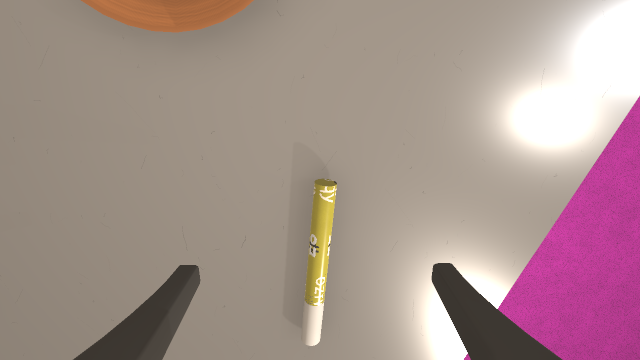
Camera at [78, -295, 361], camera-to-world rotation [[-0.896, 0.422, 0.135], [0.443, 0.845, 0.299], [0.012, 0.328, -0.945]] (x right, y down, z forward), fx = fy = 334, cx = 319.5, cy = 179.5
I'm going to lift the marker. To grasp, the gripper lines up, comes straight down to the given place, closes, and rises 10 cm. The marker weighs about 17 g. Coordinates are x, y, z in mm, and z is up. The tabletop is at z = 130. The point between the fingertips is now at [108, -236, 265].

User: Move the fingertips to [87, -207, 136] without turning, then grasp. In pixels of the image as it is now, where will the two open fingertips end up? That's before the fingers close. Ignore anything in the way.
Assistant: [305, 186] and [413, 185]

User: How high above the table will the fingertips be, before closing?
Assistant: 6 mm

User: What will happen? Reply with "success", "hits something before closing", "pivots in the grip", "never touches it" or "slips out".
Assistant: slips out

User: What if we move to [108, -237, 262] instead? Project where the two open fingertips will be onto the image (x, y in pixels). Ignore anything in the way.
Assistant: [200, 263] and [426, 262]

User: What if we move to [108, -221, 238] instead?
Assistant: [240, 262] and [423, 261]

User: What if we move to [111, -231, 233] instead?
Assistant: [223, 241] and [404, 240]

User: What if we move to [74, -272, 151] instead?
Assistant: [275, 95] and [402, 95]

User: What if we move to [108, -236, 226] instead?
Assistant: [228, 221] and [403, 220]

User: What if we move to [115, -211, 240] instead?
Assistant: [235, 289] and [416, 288]

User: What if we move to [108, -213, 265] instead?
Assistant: [234, 321] and [453, 319]

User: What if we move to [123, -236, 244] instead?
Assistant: [184, 256] and [379, 255]
